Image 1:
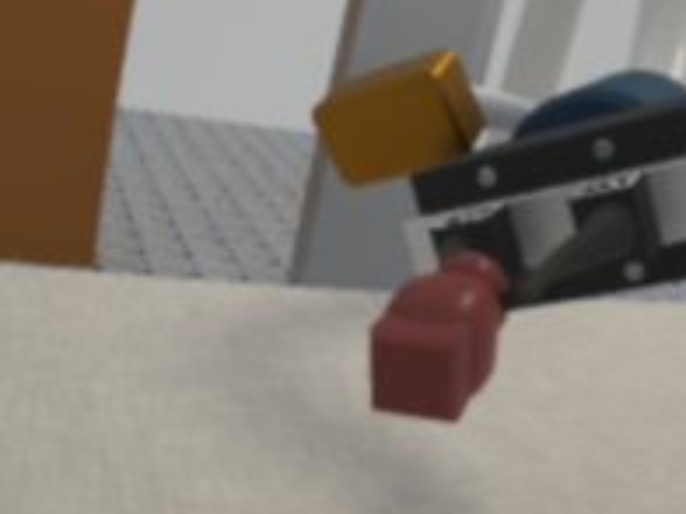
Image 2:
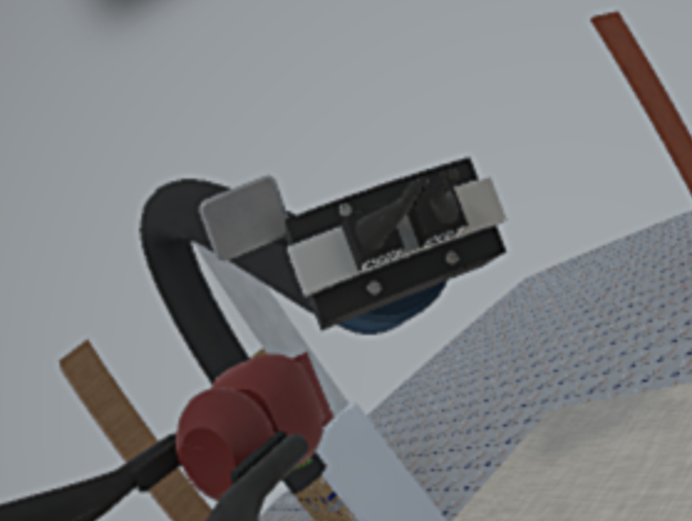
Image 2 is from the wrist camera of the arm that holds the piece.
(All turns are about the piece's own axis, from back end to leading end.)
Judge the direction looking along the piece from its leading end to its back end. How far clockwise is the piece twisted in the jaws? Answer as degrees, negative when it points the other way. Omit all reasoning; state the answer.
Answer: +18
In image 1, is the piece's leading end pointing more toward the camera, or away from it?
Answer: Toward
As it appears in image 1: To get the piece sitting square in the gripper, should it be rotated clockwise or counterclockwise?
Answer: Counterclockwise
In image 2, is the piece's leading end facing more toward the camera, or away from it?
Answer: Away
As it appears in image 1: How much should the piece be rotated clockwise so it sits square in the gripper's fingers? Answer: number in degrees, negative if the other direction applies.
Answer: -18
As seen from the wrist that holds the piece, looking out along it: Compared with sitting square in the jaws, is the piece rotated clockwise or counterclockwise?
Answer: Counterclockwise
